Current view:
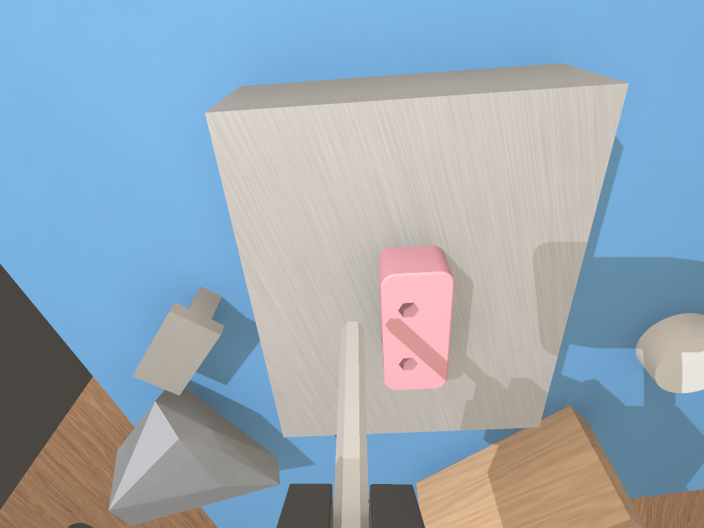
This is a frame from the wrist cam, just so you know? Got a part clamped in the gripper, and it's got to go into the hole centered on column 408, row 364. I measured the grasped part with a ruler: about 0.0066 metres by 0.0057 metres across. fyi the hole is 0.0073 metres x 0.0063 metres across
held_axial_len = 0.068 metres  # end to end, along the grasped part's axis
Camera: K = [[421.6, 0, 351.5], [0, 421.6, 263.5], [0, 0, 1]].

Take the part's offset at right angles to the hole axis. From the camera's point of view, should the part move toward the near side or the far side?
Toward the far side.

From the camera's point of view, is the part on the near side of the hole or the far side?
The near side.

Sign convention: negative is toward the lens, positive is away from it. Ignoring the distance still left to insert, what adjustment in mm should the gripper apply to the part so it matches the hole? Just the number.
37

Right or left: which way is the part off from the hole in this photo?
It's off to the left.
